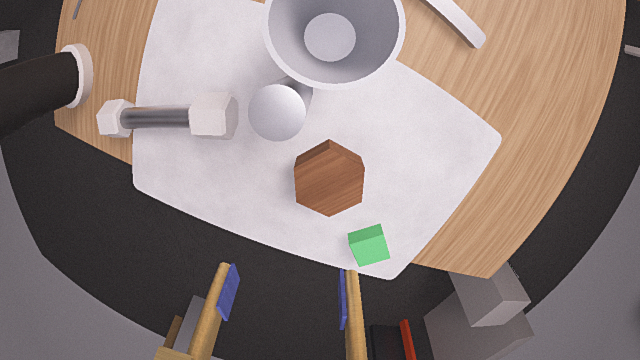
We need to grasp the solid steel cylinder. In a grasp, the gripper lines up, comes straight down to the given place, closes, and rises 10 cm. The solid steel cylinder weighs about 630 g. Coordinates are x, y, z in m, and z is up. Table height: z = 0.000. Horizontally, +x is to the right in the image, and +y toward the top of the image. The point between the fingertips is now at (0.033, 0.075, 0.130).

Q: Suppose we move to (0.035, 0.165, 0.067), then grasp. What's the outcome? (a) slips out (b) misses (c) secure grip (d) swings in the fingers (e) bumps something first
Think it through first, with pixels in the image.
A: Open fingertips: (245, 107) and (342, 106)
Their height above the table: 0.067 m
Way in: clear.
The fingers overlap it by 0.026 m from their tips.
Width at the pads: 0.035 m
Once gripped, the pads press on it head-on.
Weight: about 630 g
Center of mass: (288, 99), 0.001 m horizontally from the middle of where it's gripped
The pads can hold that.
Answer: c

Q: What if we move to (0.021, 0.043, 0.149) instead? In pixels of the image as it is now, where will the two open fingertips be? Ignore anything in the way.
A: (227, 317) and (319, 326)

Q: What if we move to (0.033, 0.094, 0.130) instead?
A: (230, 252) and (340, 257)

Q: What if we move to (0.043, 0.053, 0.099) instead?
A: (265, 260) and (348, 263)

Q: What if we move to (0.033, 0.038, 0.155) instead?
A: (242, 329) and (336, 336)
